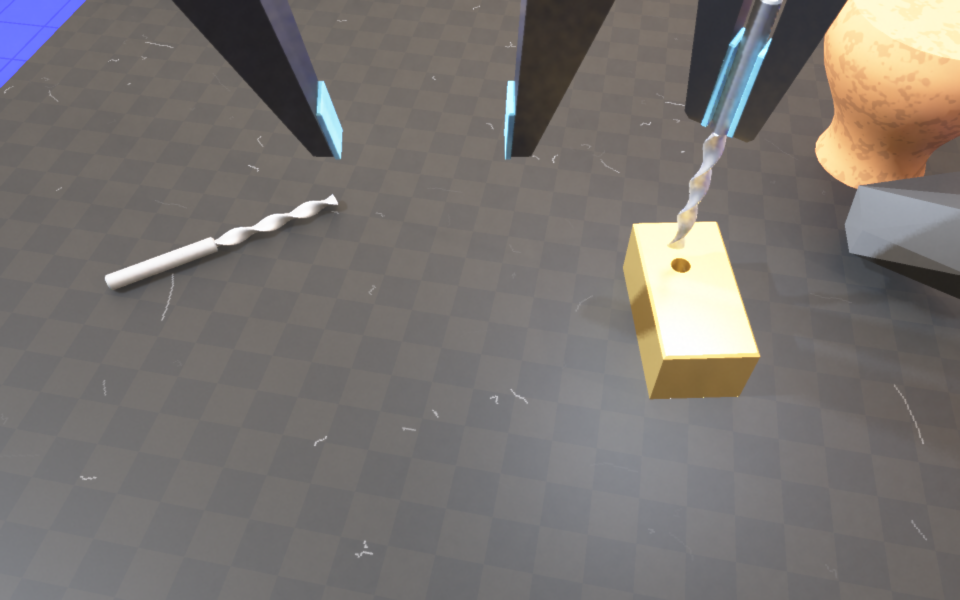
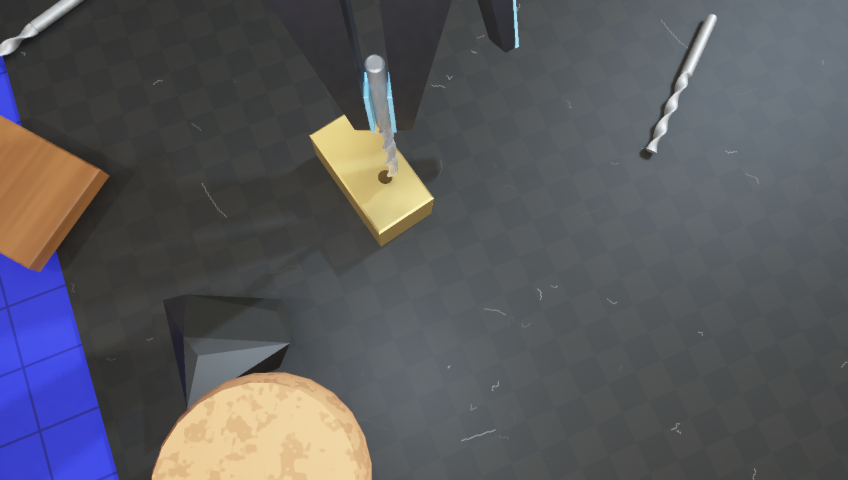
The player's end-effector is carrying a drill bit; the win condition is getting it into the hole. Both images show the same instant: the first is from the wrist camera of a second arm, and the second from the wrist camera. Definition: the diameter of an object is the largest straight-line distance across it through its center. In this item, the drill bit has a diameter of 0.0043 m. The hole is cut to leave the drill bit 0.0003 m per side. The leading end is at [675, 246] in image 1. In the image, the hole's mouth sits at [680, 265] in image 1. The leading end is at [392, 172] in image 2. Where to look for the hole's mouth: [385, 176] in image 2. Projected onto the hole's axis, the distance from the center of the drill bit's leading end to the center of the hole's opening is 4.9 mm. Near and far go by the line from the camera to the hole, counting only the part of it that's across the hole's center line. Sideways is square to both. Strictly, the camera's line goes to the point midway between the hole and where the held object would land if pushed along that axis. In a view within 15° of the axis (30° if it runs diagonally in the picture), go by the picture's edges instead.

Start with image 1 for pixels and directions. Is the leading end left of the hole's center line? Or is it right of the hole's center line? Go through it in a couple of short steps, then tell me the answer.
Leading end at [675, 246], hole at [680, 265]
Gap along the axis ≈ 4.9 mm
Pushed straight in, it lands at [671, 259]
Its miss has a component of 10.3 px left
Scale that way ≈ 4.26 px/mm
Offset = 10.3 / 4.26 = 2.4 mm
=> Left
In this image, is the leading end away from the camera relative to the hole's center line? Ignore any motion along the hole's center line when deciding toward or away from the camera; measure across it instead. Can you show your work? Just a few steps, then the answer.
Image 1: leading end at [675, 246], hole at [680, 265]
Image 2: leading end at [392, 172], hole at [385, 176]
Let g be the gap along the axis, d the offset away from image 1's camera, and s the offset to the right in image 1
s ≈ -2.4 mm
In image 1 it looks 4.0 mm out along the axis: 0.68 g + 0.73 d + 0.01 s = 4.0
In image 2 it looks 1.1 mm out along the axis: 0.35 g - 0.93 d - 0.1 s = 1.1
Solving: g = 4.9 mm, d = 0.9 mm
=> Yes
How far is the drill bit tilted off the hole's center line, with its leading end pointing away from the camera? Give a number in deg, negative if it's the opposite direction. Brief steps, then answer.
Leading end at [675, 246]
50 mm back along its center line: [743, 67]
If it were straight, that would be at [732, 62]
The difference has a component of 2.0 px toward the camera
At about 3.13 px/mm, that's 2.0 / 3.13 = 0.6 mm
Its tail end leans asin(0.6 / 50) = 1° that way, so its leading end points away from the camera
=> 1
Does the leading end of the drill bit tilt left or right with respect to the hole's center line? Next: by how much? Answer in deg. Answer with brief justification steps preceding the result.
Leading end at [675, 246]
50 mm back along its center line: [743, 67]
If it were straight, that would be at [732, 62]
The difference has a component of 12.3 px right
At about 5.64 px/mm, that's 12.3 / 5.64 = 2.2 mm
Its tail end leans asin(2.2 / 50) = 3° that way, so its leading end points left
=> Left, 3°
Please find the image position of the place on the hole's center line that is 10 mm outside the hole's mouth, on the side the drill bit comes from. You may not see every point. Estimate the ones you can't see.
[690, 236]
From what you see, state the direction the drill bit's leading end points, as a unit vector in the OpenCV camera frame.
[-0.04, 0.60, 0.80]
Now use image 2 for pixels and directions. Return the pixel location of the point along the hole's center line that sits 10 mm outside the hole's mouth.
[384, 165]
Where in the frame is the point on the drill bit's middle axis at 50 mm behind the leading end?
[380, 95]
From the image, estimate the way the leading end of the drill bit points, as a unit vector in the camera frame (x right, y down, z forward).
[0.00, 0.24, 0.97]
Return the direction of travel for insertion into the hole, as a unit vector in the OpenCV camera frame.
[-0.05, 0.24, 0.97]
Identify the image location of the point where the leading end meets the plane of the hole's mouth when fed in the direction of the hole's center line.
[393, 178]
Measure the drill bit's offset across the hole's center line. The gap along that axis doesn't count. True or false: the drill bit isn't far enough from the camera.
True
